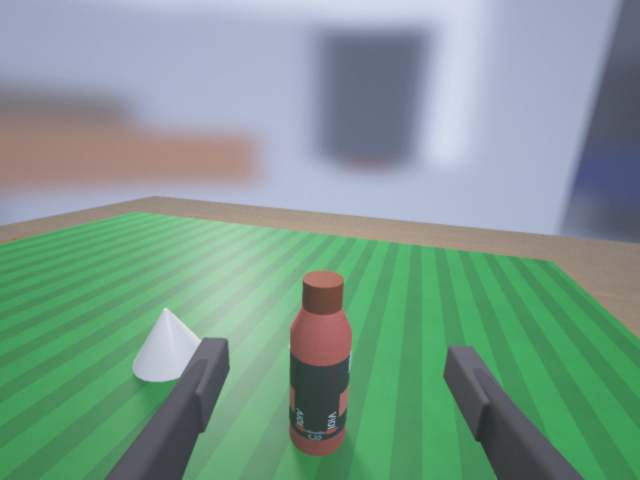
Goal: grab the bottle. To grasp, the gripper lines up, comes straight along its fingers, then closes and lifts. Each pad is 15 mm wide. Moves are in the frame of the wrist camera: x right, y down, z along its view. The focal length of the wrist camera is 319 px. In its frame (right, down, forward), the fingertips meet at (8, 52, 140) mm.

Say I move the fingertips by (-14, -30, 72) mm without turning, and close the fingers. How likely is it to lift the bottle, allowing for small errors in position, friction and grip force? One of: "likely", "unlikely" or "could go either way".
likely

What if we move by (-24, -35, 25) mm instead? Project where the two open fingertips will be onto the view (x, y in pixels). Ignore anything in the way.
(196, 269) and (379, 276)

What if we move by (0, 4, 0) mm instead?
(229, 363) and (445, 371)

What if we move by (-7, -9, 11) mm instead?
(221, 328) and (422, 335)

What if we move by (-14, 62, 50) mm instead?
(230, 427) and (388, 432)

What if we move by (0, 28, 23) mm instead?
(242, 393) and (427, 399)

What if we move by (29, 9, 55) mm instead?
(302, 337) and (457, 342)

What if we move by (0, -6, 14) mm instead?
(237, 331) and (433, 338)
